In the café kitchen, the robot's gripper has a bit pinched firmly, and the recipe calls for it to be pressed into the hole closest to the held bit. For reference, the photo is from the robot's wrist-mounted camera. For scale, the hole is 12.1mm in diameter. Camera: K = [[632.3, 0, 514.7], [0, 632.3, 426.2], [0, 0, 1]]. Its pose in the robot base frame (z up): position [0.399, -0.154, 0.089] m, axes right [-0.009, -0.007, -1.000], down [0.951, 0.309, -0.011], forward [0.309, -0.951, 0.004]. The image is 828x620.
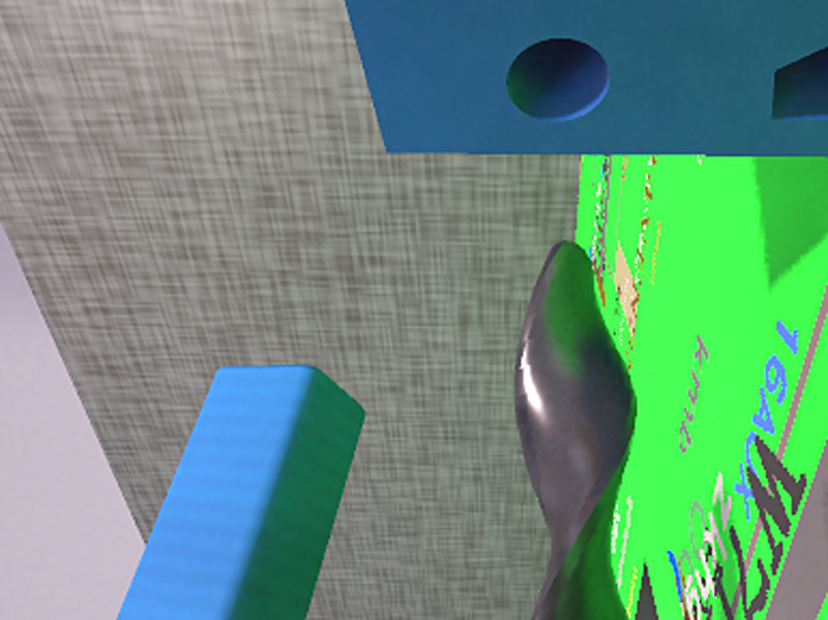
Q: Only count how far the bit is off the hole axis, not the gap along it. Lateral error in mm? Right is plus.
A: 1.0 mm
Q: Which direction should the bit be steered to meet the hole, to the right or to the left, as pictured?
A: It should be steered to the left.
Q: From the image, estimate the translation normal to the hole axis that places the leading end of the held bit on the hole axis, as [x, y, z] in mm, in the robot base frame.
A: [0.1, -0.1, 1.0]
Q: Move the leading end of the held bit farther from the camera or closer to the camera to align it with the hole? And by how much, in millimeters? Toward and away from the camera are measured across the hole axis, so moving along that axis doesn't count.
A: 0.0 mm
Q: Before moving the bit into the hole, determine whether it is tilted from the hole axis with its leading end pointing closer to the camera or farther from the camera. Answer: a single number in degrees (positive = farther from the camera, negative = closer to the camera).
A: 7
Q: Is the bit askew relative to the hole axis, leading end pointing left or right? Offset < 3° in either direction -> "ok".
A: ok
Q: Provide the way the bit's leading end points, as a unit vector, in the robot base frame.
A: [-0.74, -0.67, 0.01]
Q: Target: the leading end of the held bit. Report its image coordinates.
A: (569, 277)
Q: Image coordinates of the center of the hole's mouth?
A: (557, 83)
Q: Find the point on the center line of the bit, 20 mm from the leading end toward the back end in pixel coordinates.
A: (577, 453)
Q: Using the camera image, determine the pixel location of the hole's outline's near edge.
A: (556, 38)
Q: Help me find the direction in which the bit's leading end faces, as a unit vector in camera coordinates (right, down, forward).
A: [0.00, -0.91, 0.41]
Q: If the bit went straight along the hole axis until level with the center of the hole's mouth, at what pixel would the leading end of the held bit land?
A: (566, 82)
